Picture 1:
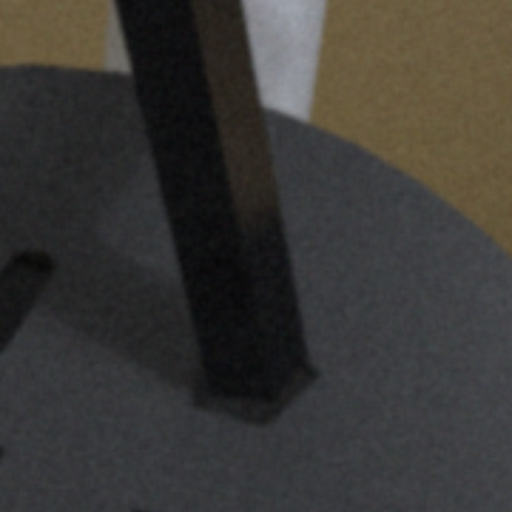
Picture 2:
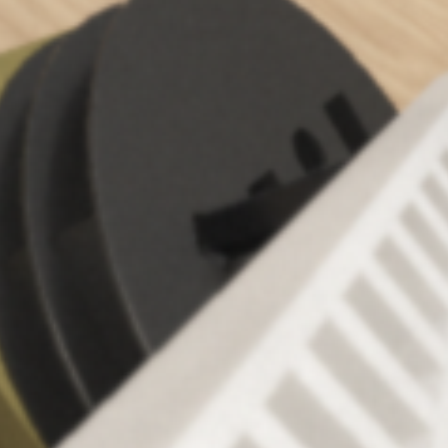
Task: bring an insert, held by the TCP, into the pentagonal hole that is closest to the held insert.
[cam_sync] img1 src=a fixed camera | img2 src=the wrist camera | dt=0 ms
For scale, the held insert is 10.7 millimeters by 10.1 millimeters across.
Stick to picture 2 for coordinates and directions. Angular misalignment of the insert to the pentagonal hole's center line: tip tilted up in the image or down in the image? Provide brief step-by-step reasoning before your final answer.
Tip at (220, 233)
20 mm back along its center line: (302, 205)
If it were straight, that would be at (301, 196)
The difference has a component of 8.5 px down in the image
At about 5.54 px/mm, that's 8.5 / 5.54 = 1.5 mm
Its rear end leans asin(1.5 / 20) = 4° that way, so its tip points up in the image
So: up
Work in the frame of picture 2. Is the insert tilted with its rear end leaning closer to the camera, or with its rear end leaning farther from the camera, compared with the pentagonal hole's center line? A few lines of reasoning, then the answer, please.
If it were straight, the insert would be seen about 55° from end-on
It's seen about 53° from end-on
Its rear end leans 55 - 53 = 2° closer to the camera, so its tip points farther from the camera
So: closer
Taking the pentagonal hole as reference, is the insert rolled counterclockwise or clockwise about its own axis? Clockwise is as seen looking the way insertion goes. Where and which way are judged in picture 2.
counterclockwise
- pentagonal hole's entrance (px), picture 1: (249, 372)
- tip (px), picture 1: (252, 364)
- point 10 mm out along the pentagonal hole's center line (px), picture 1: (237, 308)
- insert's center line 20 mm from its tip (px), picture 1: (220, 217)
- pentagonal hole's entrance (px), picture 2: (215, 239)
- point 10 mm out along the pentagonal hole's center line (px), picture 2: (254, 221)
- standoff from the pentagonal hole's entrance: 1.6 mm
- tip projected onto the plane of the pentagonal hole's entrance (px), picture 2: (214, 236)
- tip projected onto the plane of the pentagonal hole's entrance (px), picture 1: (254, 374)
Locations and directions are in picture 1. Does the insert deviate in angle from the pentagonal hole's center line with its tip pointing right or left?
right
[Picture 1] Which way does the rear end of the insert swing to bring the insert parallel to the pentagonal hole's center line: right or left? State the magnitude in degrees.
2 degrees right
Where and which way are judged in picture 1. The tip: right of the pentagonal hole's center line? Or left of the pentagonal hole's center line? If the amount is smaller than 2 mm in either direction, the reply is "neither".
neither
